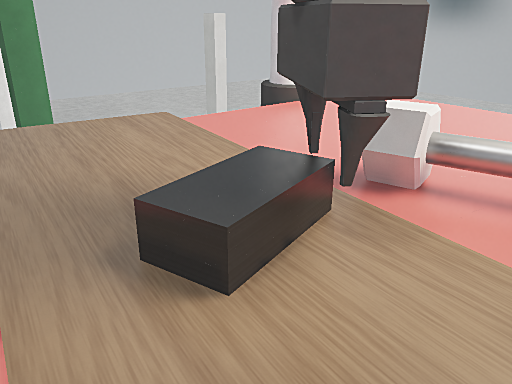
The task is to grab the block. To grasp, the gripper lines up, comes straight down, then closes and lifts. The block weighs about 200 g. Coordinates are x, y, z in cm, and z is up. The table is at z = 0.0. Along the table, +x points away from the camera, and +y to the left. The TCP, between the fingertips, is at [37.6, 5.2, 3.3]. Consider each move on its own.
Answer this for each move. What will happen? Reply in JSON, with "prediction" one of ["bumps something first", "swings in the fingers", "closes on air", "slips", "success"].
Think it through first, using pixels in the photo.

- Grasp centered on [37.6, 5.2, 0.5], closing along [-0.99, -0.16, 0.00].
Open fingertips: [312, 192] and [340, 230]
Their height above the table: 0.5 cm
Way in: clear.
The fingers overlap it by 3.0 cm from their tips.
They meet a corner or a slope.
That's too steep for friction to hold.
Answer: {"prediction": "slips"}

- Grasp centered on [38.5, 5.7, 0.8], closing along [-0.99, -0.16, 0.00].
Open fingertips: [303, 183] and [329, 218]
Their height above the table: 0.8 cm
Way in: clear.
The fingers overlap it by 2.7 cm from their tips.
They meet a corner or a slope.
That's too steep for friction to hold.
Answer: {"prediction": "slips"}
